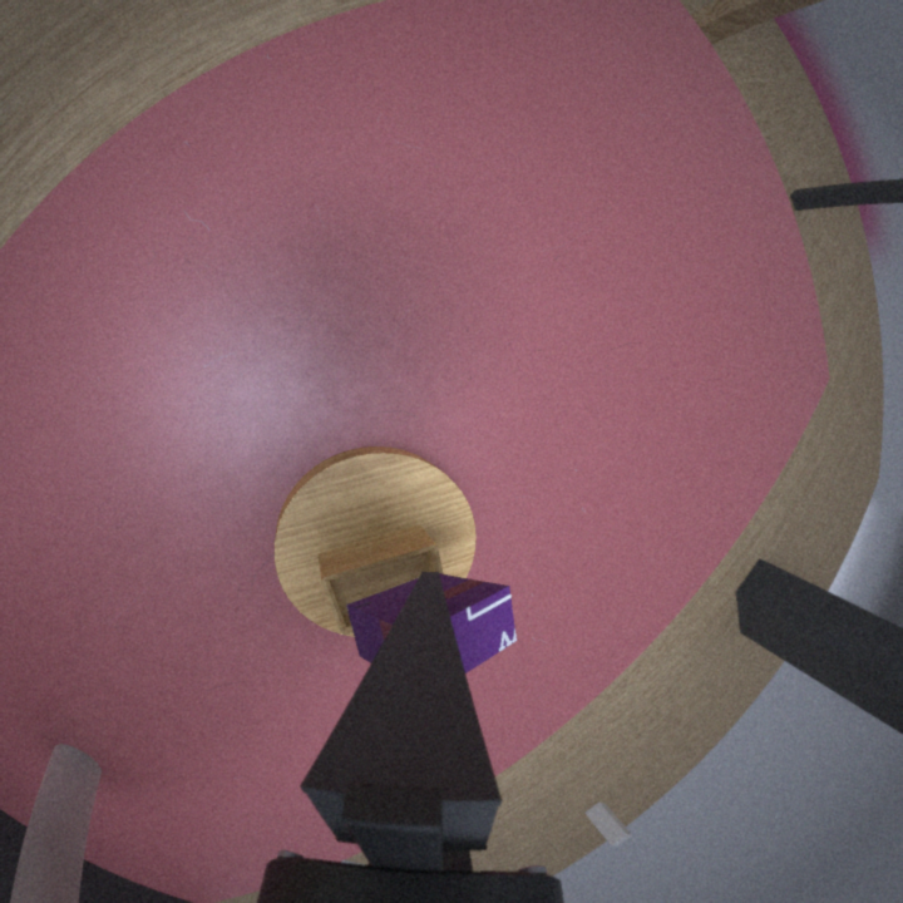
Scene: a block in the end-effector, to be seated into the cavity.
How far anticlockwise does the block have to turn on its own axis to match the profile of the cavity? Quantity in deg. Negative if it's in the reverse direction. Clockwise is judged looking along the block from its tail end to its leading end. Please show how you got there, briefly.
Across its leading end, its midline runs from [392, 587] to [402, 637]
Matched to the cavity, that would run from [389, 589] to [406, 635]
So it's rolled about 9° clockwise
So: +9
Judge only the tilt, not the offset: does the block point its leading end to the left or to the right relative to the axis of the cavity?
left
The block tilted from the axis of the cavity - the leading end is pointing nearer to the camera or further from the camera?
further
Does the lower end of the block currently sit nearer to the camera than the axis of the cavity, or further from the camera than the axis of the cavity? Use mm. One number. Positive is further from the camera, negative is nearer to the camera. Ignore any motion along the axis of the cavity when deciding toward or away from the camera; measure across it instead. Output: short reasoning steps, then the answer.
Leading end at [397, 612], cavity at [388, 592]
Gap along the axis ≈ 20.4 mm
Pushed straight in, it lands at [386, 586]
Its miss has a component of 6.2 px nearer to the camera
Scale that way ≈ 1.92 px/mm
Offset = 6.2 / 1.92 = 3.2 mm
So: -3.2
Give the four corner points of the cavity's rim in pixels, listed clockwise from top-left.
[329, 582], [431, 551], [441, 599], [346, 629]
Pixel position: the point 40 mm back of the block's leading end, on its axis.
[471, 638]
